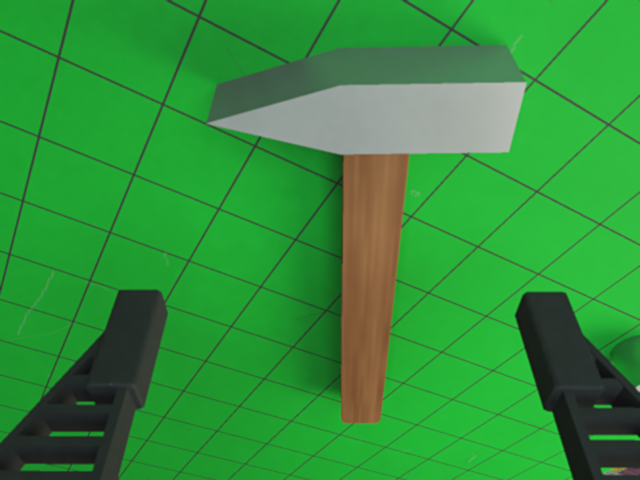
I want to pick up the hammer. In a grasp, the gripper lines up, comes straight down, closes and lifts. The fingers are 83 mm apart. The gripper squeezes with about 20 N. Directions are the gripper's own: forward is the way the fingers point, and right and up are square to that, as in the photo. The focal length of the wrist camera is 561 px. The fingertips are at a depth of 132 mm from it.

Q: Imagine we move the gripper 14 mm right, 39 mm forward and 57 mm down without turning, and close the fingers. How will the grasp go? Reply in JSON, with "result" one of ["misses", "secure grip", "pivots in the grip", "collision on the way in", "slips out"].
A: {"result": "misses"}

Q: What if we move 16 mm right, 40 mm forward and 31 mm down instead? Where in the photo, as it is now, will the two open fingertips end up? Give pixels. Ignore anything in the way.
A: (257, 267) and (513, 268)

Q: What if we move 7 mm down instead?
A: (171, 321) and (510, 322)
